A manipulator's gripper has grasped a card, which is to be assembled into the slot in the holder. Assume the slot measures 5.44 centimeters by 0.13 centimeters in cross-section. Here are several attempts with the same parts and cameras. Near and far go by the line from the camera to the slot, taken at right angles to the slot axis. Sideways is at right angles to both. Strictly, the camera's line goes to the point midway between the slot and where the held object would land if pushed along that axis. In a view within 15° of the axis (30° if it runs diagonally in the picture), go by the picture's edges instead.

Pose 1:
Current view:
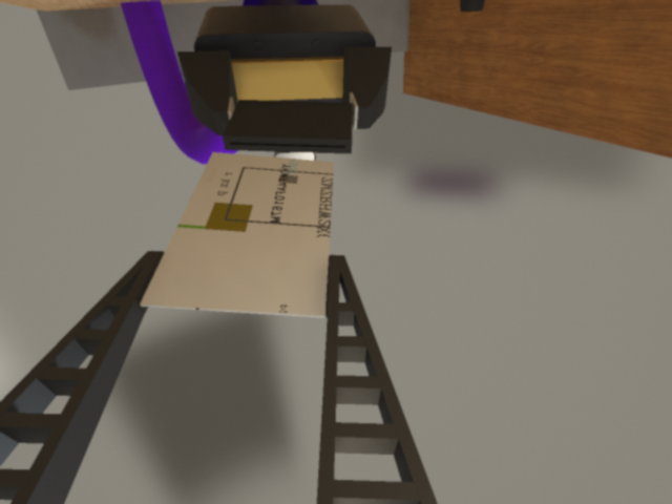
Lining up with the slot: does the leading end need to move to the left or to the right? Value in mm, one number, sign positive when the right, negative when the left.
4.8

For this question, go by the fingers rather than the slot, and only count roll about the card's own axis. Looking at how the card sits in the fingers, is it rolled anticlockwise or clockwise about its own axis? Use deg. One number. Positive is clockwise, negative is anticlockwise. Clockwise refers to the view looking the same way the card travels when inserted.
4

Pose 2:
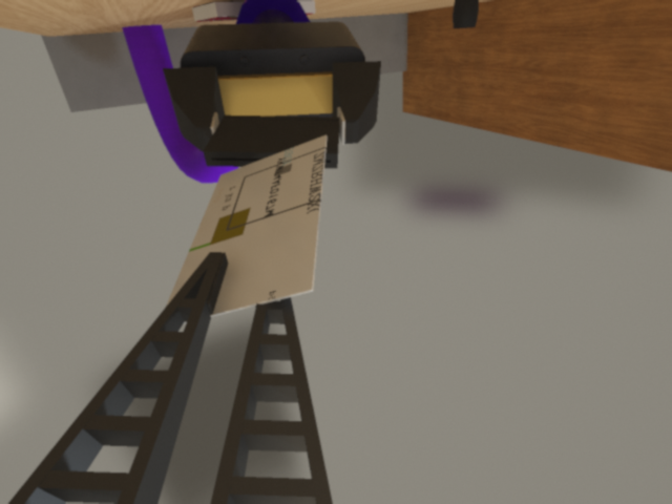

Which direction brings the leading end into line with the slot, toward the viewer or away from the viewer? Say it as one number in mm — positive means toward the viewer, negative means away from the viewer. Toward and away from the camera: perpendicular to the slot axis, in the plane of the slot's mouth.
-2.5

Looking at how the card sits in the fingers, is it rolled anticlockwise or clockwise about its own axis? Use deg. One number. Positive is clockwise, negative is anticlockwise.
-23

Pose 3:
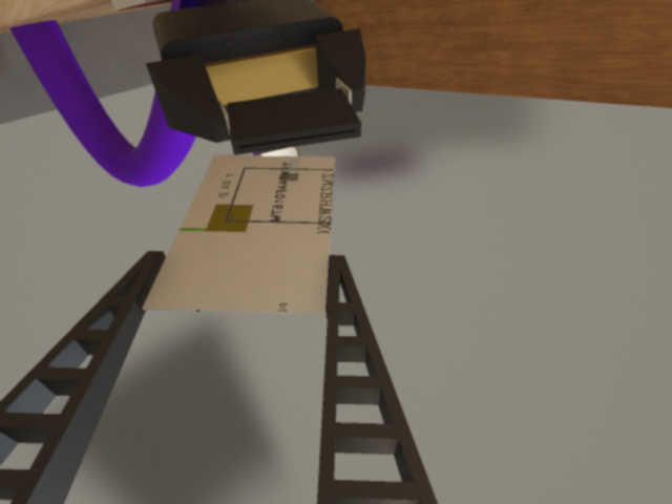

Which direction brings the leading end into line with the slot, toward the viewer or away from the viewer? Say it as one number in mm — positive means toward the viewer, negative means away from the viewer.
0.7

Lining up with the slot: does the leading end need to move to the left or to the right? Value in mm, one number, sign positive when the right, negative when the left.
12.5

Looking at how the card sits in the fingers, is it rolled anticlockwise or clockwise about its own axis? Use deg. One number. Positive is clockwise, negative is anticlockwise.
0

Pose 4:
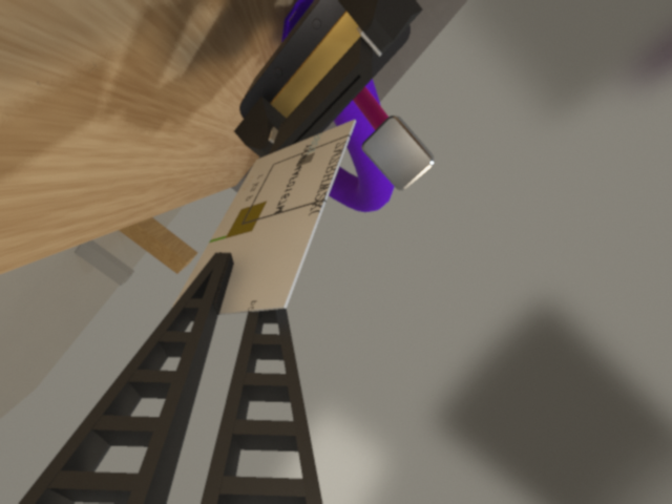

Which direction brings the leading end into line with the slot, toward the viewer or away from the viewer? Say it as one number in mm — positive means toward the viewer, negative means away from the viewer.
6.9

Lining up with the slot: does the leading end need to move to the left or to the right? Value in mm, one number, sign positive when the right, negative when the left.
3.0

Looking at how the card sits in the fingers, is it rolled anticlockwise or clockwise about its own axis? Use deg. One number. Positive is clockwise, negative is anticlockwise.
-32

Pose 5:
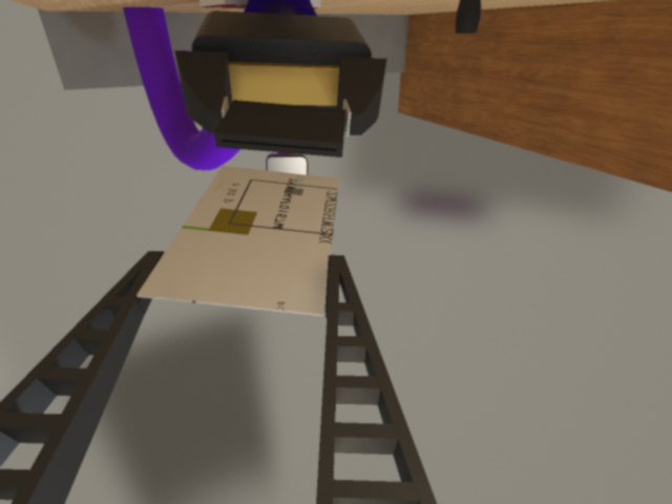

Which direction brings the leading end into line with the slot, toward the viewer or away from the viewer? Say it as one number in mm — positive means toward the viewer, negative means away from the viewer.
6.0

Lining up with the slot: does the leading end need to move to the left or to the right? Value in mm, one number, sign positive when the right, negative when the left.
-4.3

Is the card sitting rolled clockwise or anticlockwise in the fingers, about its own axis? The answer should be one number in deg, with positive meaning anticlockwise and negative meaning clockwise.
-5

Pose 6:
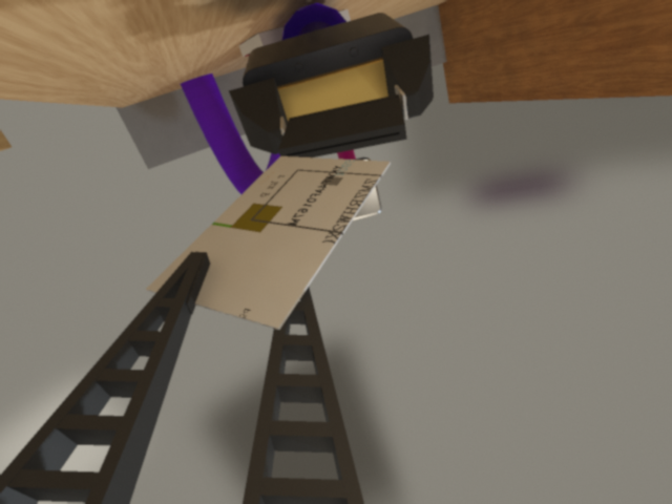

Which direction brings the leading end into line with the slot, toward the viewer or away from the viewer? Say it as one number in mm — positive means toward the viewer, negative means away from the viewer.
-1.3

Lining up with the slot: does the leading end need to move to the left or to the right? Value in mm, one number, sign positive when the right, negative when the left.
3.6

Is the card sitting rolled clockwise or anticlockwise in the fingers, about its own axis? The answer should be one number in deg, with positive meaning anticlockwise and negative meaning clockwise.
14

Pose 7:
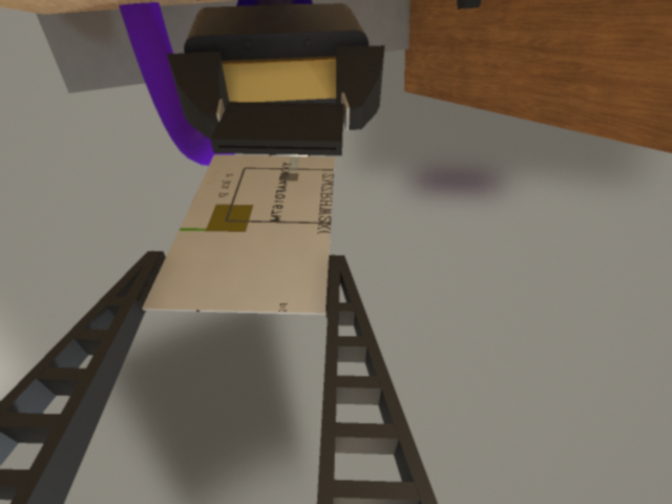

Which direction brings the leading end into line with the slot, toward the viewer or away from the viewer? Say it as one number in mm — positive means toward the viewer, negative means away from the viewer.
0.0

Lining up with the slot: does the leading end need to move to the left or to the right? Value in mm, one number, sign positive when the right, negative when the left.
0.0

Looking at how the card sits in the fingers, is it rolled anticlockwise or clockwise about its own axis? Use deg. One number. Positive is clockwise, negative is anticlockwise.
0
